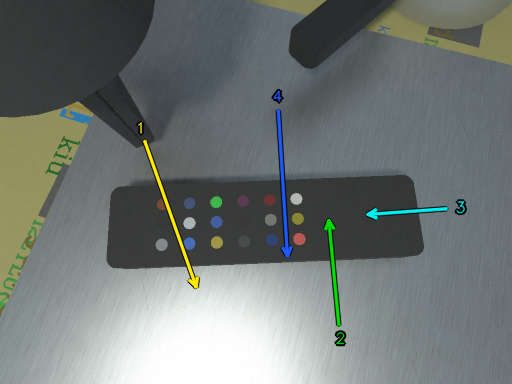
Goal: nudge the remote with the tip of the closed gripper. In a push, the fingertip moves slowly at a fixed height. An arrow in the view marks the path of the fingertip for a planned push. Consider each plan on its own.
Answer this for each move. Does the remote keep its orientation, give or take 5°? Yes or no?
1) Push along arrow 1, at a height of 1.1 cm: No
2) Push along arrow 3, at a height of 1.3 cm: Yes
